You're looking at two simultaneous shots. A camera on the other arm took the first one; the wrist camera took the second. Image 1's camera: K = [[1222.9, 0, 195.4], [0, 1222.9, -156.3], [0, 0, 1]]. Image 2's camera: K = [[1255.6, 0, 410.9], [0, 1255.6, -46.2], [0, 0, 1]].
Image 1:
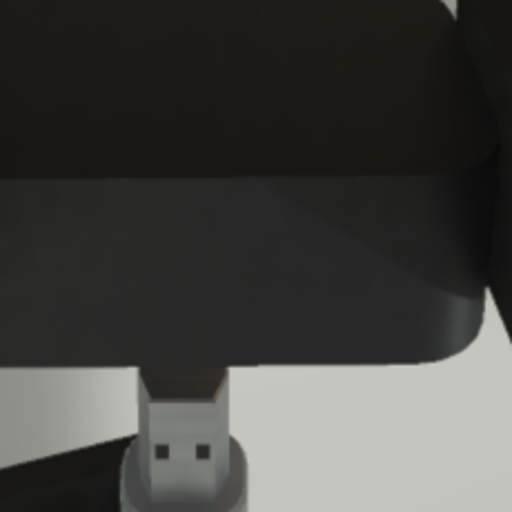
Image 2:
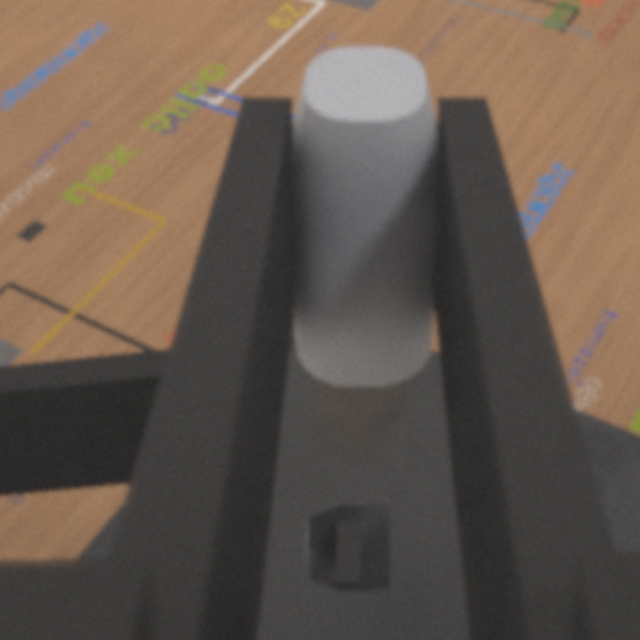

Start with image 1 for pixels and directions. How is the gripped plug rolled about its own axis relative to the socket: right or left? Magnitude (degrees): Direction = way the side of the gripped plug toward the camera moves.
left, 1.1 deg
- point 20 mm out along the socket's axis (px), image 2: (341, 407)
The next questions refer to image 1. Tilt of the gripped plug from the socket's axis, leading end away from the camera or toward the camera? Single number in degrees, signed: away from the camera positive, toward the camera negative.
-1.2
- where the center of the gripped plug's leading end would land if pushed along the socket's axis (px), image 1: (180, 219)
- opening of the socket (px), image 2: (347, 546)
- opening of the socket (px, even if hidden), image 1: (162, 233)
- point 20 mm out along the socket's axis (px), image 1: (167, 424)
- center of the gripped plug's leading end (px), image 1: (182, 367)
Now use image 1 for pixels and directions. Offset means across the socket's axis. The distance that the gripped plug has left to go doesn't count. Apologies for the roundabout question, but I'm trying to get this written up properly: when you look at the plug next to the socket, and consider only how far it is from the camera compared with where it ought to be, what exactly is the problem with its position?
It's too far from the camera
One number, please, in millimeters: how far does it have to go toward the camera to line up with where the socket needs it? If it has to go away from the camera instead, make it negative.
+1.7 mm
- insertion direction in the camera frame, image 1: [-0.01, -0.94, -0.34]
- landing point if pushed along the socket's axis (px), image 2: (366, 532)
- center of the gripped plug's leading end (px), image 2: (363, 427)
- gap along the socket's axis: 15.5 mm
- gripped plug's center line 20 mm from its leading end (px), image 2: (364, 267)
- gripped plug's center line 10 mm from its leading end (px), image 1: (184, 453)
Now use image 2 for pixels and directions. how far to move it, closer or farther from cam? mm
closer, 1.3 mm
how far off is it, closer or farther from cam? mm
farther, 1.3 mm
